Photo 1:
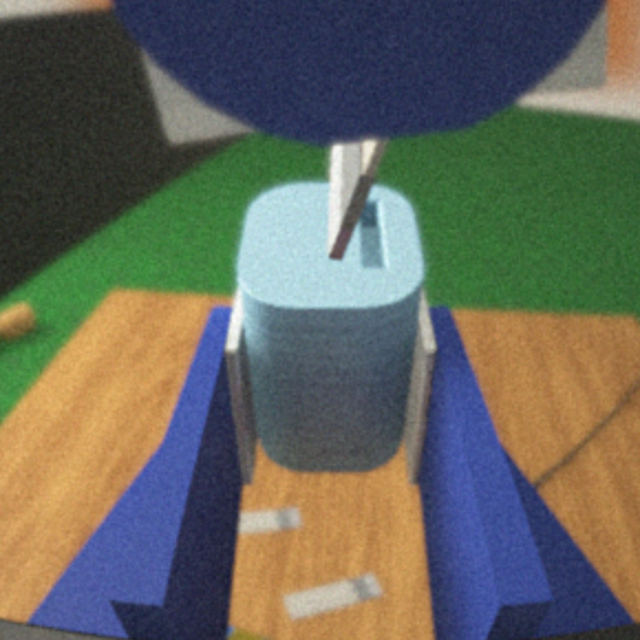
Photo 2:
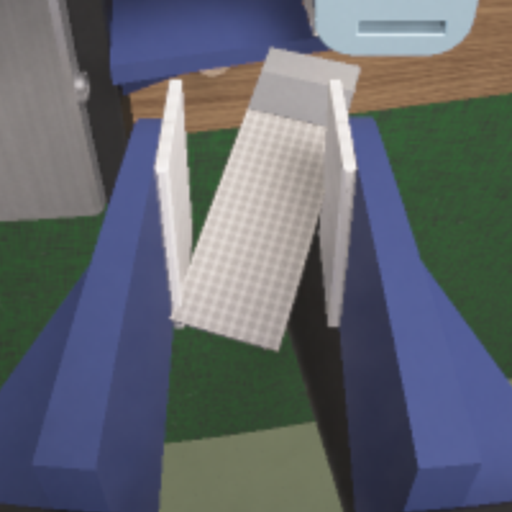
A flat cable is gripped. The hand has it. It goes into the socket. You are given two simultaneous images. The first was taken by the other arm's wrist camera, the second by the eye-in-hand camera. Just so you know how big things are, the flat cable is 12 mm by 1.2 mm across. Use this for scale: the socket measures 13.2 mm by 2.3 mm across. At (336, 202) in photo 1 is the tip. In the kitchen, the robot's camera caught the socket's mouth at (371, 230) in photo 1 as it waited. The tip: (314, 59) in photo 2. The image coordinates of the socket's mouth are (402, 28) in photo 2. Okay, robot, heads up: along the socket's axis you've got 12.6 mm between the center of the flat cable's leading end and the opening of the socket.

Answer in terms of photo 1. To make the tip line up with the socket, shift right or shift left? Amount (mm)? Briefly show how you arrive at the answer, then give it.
Tip at (336, 202), socket at (371, 230)
Gap along the axis ≈ 12.6 mm
Pushed straight in, it lands at (336, 313)
Its miss has a component of 33.1 px left
Scale that way ≈ 9.53 px/mm
Offset = 33.1 / 9.53 = 3.5 mm
Final answer: Right, 3.5 mm

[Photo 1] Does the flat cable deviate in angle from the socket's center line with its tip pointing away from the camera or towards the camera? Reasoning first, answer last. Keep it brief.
If it were straight, the flat cable would be seen about 58° from end-on
It's seen about 42° from end-on
Its rear end leans 58 - 42 = 16° towards the camera, so its tip points away from the camera
Final answer: Away

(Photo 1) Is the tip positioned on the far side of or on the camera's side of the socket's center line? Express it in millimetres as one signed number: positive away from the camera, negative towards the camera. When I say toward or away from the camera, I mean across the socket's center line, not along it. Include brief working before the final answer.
Photo 1: tip at (336, 202), socket at (371, 230)
Photo 2: tip at (314, 59), socket at (402, 28)
Let g be the gap along the axis, d the offset away from photo 1's camera, and s the offset to the right in photo 1
s ≈ -3.5 mm
In photo 1 it looks 2.2 mm out along the axis: 0.83 g + 0.56 d + 0.02 s = 2.2
In photo 2 it looks -12.1 mm across the axis (right is positive): 0.93 d - 0.36 s = -12.1
Solving: g = 12.4 mm, d = -14.4 mm
Final answer: -14.4

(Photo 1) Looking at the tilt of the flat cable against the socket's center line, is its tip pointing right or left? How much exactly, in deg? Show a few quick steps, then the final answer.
Tip at (336, 202)
10 mm back along its center line: (367, 116)
If it were straight, that would be at (337, 92)
The difference has a component of 31.2 px right
At about 13.34 px/mm, that's 31.2 / 13.34 = 2.3 mm
Its rear end leans asin(2.3 / 10) = 13° that way, so its tip points left
Final answer: Left, 13°

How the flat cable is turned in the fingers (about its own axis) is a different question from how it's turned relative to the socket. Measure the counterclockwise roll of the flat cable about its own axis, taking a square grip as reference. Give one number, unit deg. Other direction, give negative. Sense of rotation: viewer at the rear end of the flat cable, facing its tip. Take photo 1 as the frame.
2
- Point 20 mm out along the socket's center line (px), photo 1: (378, 63)
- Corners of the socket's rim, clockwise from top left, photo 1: (359, 200), (378, 200), (386, 265), (364, 265)
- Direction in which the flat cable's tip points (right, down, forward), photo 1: [-0.22, 0.56, 0.80]
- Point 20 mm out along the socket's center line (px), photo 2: (426, 121)
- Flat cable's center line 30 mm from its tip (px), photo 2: (246, 268)
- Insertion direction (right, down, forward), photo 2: [0.00, -0.66, 0.76]
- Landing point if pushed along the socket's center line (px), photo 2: (309, 4)
